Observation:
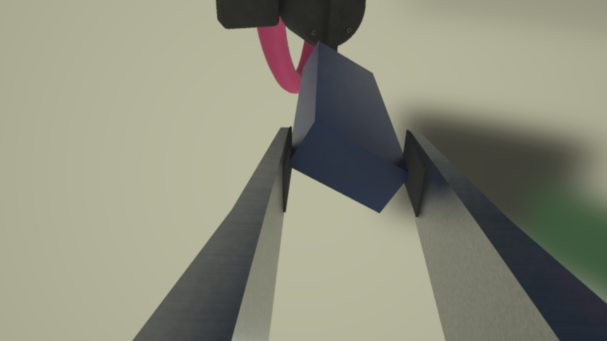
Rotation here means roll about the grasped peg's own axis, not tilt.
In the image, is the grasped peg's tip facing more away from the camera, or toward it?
away
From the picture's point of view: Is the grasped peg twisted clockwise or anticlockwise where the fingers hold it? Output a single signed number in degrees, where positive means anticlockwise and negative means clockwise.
-29
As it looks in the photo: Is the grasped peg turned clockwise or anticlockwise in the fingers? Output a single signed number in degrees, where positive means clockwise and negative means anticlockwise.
29
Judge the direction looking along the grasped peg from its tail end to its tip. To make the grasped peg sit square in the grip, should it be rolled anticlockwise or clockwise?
anticlockwise
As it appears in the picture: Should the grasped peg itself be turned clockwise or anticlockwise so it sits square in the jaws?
anticlockwise
